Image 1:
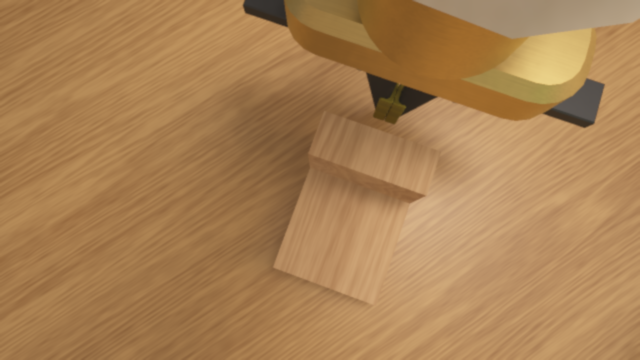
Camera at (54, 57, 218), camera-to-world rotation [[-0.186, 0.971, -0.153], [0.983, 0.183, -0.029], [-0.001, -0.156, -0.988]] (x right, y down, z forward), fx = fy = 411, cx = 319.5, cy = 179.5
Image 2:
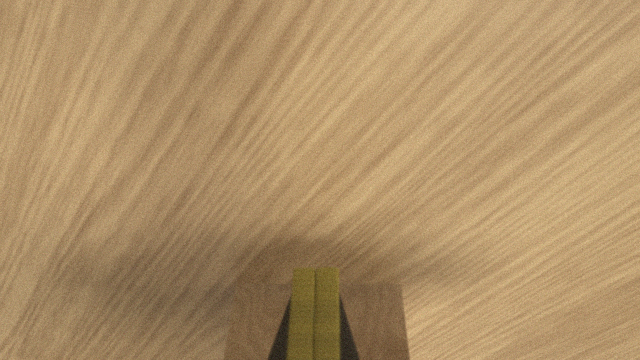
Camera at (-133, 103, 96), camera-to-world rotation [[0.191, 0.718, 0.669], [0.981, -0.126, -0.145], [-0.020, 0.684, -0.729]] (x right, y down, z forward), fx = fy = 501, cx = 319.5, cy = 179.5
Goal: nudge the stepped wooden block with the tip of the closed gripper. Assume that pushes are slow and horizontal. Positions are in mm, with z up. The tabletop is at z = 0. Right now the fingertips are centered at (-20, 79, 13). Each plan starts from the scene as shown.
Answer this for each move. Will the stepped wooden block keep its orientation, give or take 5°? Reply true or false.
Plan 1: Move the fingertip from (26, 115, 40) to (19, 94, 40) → false
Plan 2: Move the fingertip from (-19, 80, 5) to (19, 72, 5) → true
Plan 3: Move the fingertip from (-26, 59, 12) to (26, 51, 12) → false
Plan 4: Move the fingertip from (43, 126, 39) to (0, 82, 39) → false
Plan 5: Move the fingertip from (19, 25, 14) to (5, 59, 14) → false
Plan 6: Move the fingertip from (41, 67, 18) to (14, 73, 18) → true
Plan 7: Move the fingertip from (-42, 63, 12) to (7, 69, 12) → true
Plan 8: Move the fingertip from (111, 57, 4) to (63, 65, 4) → true
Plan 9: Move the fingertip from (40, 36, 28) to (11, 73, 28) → false
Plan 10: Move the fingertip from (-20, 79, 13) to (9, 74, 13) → true
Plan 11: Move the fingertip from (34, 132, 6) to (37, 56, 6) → false
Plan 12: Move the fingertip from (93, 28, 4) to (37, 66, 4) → true
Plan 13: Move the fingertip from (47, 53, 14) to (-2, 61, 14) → false
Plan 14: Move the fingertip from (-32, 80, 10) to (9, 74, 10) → true
